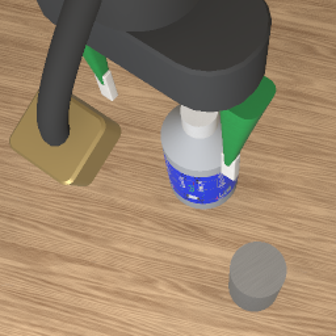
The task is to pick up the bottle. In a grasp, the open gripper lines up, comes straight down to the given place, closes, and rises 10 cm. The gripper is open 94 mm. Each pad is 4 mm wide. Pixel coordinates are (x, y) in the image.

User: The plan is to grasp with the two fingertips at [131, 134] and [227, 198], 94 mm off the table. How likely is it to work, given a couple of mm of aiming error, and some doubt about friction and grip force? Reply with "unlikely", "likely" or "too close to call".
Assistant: unlikely
